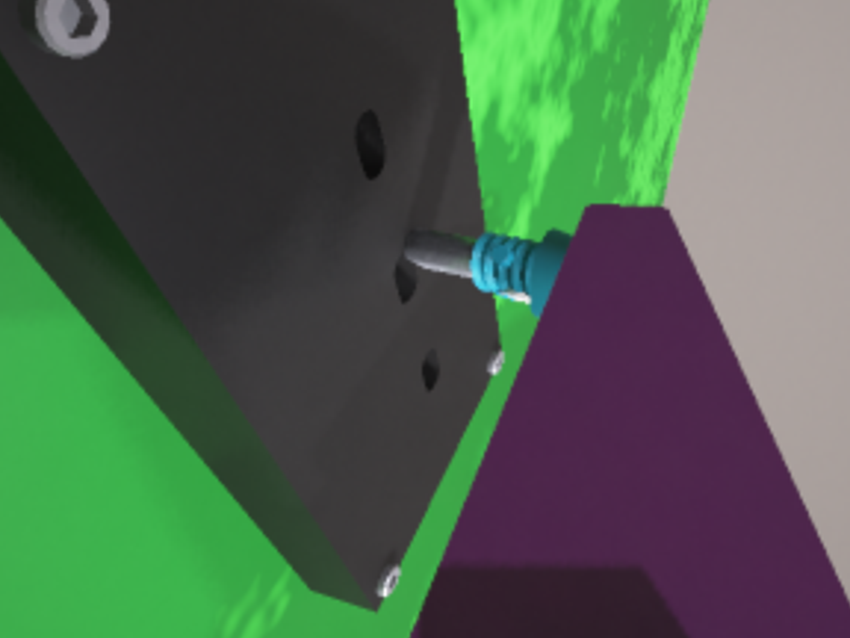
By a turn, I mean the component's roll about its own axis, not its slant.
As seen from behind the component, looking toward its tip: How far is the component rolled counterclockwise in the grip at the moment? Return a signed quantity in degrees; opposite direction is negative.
29

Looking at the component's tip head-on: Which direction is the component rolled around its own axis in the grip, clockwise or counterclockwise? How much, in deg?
29° clockwise

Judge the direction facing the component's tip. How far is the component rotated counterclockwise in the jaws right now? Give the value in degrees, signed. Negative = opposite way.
-29
